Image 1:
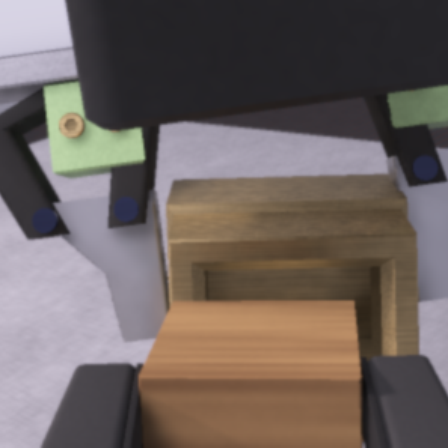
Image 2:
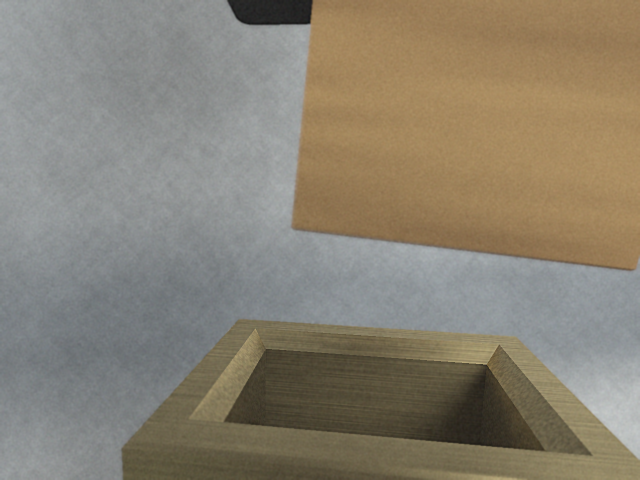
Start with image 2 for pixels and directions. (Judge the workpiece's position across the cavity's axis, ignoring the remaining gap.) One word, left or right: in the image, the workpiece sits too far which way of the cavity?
right

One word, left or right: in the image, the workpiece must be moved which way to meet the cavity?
left

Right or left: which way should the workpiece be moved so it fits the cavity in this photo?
left

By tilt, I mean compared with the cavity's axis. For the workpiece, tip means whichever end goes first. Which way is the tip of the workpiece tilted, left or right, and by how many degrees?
Left, 5 degrees

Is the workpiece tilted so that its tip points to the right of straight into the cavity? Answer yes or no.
no

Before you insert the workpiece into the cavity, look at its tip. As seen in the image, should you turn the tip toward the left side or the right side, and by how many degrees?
The right side, 5 degrees

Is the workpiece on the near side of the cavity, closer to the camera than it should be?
Yes

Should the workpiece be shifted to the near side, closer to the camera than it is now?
No

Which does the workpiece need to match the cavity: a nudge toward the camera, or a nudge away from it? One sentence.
It needs a nudge away from the camera.
